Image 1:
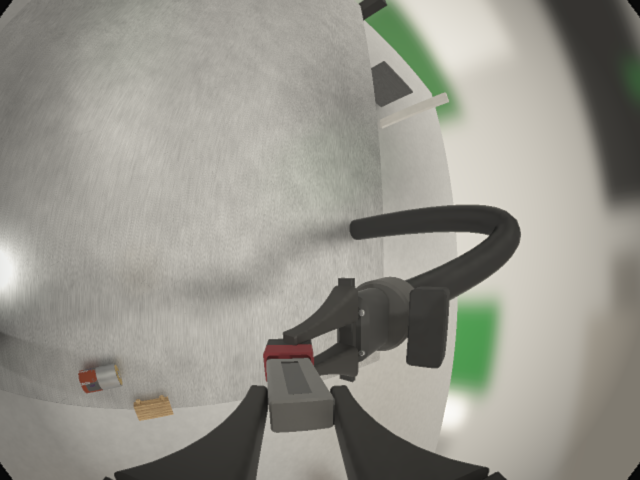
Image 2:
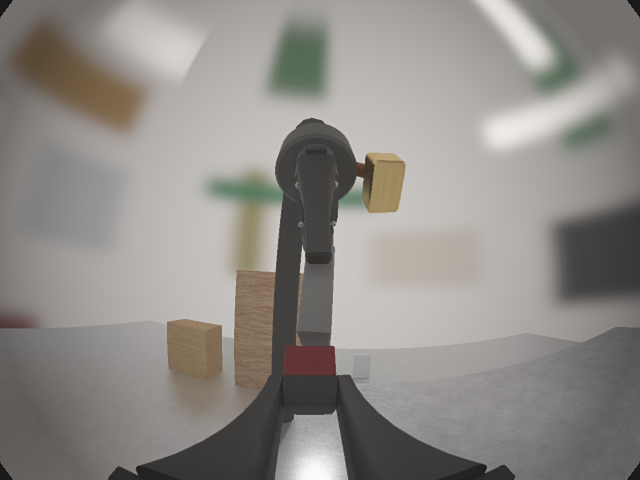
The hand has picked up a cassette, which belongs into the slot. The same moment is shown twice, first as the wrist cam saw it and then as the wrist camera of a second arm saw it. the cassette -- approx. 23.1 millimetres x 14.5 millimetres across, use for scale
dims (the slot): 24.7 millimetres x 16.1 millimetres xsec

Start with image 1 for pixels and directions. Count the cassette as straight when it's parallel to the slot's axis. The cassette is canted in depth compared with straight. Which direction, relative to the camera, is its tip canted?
Away from the camera
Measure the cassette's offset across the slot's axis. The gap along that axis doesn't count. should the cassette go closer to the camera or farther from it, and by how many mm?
farther from the camera, 2 mm
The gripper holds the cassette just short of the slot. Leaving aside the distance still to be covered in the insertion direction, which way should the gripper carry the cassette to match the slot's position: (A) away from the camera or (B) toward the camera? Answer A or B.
A
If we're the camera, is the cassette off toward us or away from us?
toward us
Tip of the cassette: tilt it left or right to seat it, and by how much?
Right by 7.4°
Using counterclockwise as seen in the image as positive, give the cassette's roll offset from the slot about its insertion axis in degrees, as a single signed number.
-2.5
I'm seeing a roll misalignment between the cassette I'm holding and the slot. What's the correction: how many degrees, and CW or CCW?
2.5° CCW
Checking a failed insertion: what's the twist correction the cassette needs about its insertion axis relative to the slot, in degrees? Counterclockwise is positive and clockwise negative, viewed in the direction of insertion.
2.5°
